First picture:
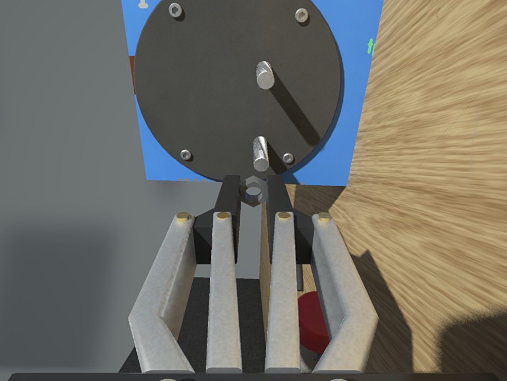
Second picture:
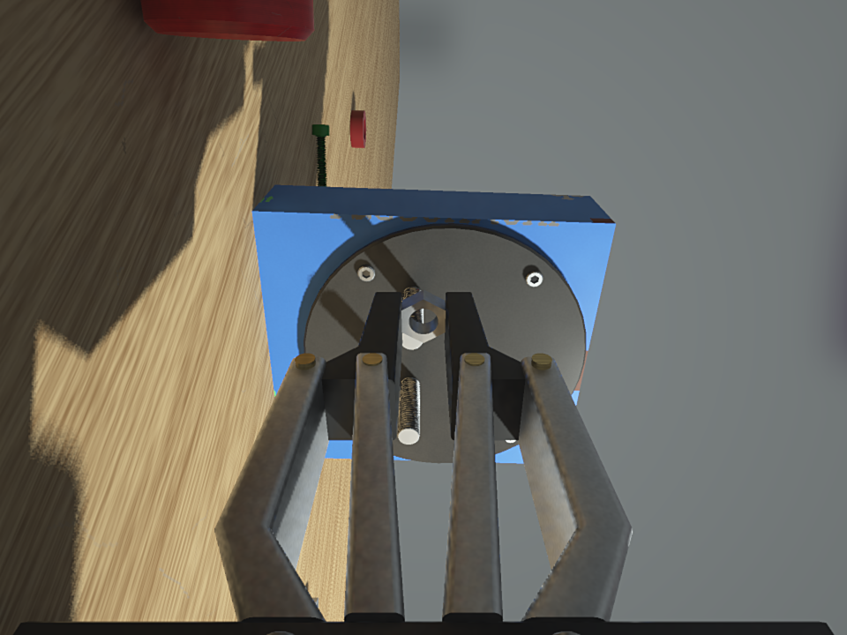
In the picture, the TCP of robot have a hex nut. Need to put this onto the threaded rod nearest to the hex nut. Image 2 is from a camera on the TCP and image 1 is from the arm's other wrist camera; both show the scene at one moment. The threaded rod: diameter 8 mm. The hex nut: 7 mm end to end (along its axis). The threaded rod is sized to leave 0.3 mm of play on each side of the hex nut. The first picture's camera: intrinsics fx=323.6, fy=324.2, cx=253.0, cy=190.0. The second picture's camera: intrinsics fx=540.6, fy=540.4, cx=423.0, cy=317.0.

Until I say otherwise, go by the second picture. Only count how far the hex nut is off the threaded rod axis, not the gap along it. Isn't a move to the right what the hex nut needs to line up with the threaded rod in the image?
No
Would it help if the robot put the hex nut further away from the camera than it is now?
Yes
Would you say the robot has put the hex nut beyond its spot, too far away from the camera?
No
